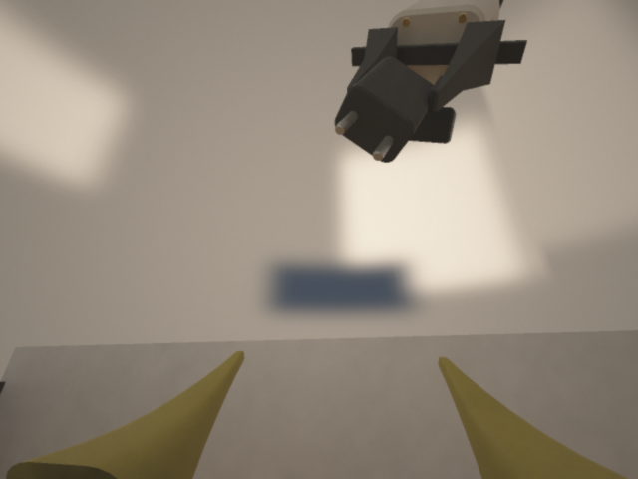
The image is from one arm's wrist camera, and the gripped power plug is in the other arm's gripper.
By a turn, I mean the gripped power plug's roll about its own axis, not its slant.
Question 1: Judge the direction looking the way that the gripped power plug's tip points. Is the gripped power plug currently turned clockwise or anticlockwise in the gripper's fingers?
Anticlockwise
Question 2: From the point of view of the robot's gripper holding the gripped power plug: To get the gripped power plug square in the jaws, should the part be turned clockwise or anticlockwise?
Clockwise
